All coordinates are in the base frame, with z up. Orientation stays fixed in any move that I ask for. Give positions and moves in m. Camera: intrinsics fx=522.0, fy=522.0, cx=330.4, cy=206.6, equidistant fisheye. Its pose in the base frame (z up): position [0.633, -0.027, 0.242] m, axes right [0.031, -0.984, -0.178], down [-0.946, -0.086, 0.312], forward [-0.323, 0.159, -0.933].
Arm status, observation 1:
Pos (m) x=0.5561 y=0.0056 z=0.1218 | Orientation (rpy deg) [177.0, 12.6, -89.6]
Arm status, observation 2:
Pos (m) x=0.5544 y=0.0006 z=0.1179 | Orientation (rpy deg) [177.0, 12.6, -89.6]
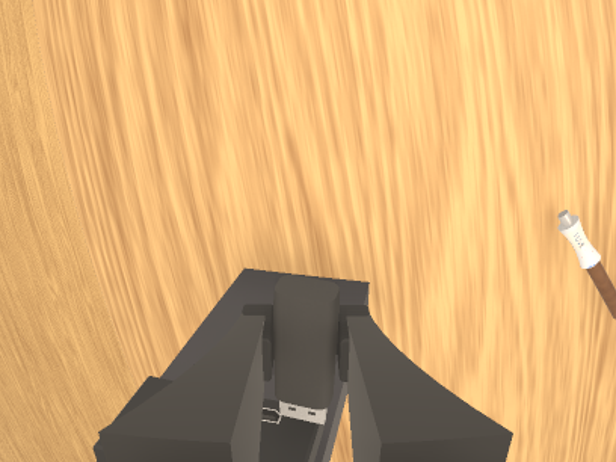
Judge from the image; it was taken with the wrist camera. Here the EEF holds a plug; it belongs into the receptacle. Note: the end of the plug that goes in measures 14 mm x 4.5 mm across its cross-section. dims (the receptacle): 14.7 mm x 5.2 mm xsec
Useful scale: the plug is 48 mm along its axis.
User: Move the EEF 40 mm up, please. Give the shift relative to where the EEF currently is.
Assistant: x=0.0000 y=0.0000 z=0.0400
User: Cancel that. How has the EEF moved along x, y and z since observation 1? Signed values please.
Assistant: x=-0.0017 y=-0.0050 z=-0.0039
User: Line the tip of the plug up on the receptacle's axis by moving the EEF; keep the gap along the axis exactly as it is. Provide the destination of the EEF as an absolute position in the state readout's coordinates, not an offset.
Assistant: x=0.5544 y=0.0155 z=0.1180
